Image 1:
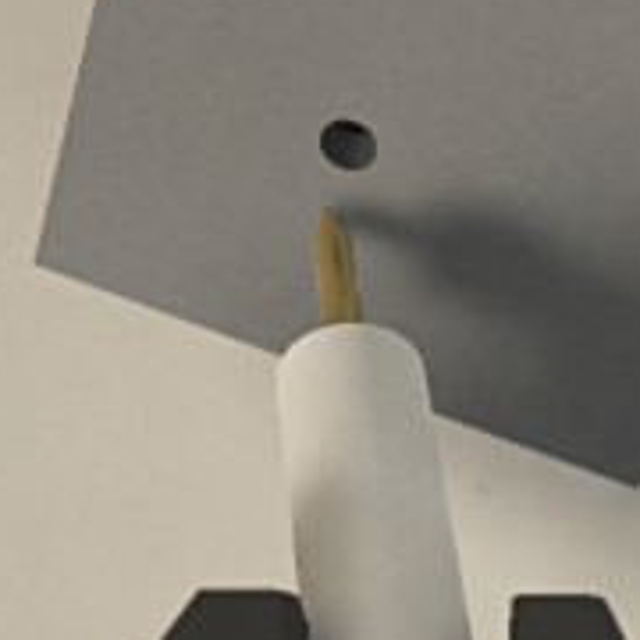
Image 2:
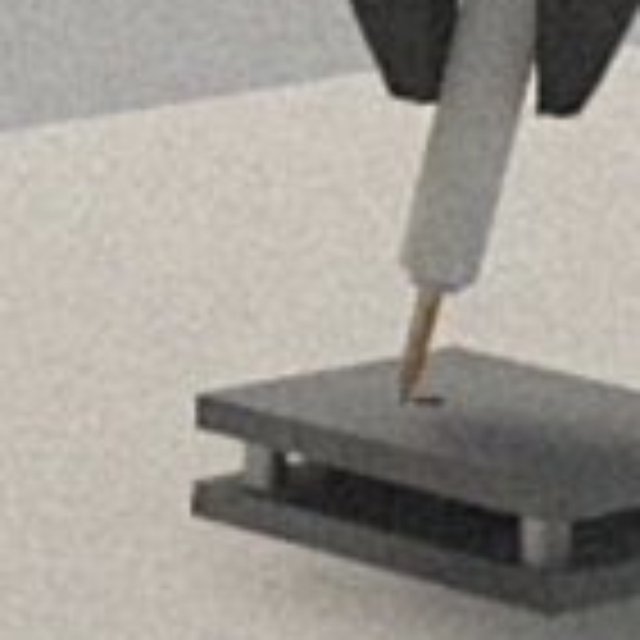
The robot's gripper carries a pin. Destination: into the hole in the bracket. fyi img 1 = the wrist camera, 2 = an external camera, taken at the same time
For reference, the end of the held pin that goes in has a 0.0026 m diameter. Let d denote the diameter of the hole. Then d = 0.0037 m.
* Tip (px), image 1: x=327, y=208
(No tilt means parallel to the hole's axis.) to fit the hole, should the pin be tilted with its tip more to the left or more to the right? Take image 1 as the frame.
right
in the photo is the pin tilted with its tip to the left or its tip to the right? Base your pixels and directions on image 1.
left
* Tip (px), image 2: x=401, y=405
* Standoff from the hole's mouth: 0.2 mm
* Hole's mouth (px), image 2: x=429, y=400
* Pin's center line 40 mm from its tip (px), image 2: x=492, y=55
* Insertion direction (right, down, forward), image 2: [-0.04, 1.00, 0.07]
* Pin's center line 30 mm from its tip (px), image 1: x=377, y=564
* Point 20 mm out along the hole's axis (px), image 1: x=308, y=363
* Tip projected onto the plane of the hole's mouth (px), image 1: x=327, y=207
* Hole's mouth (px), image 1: x=348, y=145
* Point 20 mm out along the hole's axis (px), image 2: x=438, y=218
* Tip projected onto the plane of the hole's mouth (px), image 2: x=401, y=407
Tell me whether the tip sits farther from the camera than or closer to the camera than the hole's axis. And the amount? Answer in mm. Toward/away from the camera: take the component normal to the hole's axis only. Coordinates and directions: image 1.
Farther, 5.1 mm
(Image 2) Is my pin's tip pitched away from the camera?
Yes.
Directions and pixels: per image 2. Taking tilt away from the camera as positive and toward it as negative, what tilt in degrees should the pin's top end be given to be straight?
+5°
